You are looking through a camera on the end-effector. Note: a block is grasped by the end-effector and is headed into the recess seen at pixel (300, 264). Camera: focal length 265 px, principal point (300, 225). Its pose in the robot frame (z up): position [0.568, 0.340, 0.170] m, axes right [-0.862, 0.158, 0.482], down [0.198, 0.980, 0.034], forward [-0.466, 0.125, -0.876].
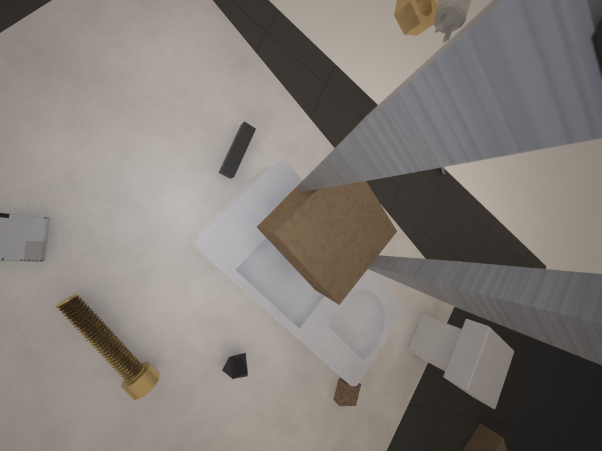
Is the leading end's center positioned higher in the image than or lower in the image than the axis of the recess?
Higher
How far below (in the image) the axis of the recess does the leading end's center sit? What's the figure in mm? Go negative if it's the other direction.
-25.0
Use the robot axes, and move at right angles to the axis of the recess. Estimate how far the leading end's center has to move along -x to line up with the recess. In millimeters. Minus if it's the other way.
-8.8
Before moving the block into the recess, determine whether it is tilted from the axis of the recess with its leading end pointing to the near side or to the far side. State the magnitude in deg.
Near side, 1 degree
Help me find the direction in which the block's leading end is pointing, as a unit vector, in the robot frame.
[-0.01, -0.09, -1.00]
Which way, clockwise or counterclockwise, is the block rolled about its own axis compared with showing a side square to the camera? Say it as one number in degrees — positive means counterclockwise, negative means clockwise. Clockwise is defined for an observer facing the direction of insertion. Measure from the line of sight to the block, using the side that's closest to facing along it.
-34
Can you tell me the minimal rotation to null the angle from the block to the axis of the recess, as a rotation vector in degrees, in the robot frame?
[5, -1, 0]
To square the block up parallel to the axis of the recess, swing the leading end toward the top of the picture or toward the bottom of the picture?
Down
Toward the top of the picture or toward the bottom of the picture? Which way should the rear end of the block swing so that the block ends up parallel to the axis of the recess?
Up
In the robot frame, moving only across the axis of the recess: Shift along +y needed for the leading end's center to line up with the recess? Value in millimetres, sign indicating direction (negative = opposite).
23.5
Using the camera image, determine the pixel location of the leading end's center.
(318, 226)
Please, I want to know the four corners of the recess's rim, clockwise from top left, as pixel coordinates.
(301, 198), (351, 260), (299, 329), (235, 270)
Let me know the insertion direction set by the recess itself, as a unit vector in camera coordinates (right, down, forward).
[-0.48, -0.03, 0.88]
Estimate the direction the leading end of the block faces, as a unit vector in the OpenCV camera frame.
[-0.49, -0.12, 0.87]
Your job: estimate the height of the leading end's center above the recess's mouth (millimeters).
14.5 mm
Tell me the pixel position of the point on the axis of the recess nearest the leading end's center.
(312, 268)
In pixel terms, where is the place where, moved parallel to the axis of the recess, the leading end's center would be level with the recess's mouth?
(306, 225)
